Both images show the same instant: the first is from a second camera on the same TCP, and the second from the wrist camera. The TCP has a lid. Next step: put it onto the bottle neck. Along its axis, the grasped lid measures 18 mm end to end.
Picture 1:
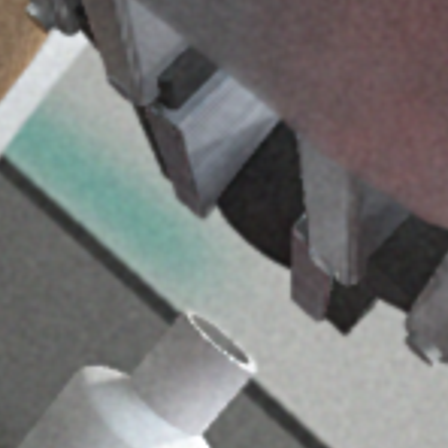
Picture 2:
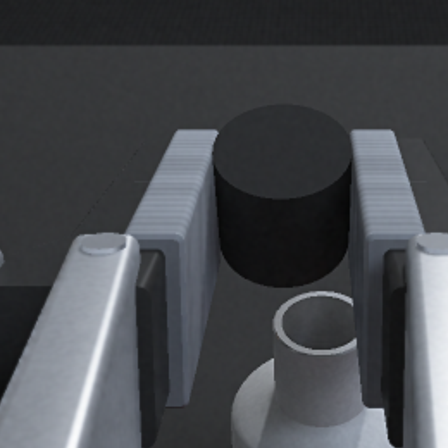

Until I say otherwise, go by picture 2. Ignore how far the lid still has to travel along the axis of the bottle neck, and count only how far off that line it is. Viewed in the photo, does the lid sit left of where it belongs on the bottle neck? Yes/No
Yes
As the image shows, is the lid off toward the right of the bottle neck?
No
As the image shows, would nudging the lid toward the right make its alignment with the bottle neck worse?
No
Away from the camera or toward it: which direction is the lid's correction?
Away from the camera.
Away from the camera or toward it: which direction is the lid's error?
Toward the camera.
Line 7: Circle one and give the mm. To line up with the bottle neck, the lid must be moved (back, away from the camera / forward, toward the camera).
Back, away from the camera, 2 mm
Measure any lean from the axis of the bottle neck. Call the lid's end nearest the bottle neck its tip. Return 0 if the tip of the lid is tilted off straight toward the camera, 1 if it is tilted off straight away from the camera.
1
